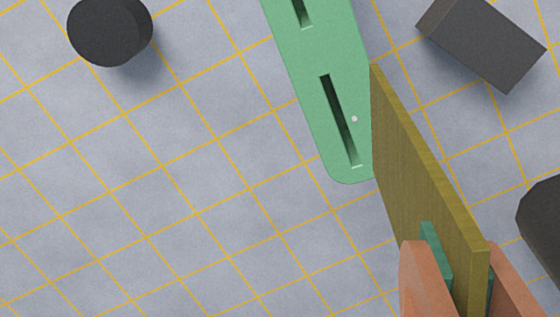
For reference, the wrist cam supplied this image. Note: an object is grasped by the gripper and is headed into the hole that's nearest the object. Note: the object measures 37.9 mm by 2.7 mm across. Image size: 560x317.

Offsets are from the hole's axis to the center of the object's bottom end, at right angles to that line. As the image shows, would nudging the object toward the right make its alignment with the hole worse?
Yes

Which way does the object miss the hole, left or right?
right

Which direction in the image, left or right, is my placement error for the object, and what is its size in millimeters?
Right, 12 mm

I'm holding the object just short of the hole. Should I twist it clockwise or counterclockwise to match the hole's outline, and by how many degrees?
Counterclockwise, 15 degrees.

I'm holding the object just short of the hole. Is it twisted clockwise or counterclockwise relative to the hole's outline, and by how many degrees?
Clockwise, 15 degrees.

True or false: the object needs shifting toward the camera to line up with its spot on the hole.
False

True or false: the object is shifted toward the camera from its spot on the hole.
True

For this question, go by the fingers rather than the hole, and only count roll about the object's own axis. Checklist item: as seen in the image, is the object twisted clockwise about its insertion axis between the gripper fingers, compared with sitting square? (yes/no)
No

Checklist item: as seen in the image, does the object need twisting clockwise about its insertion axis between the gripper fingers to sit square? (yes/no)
Yes
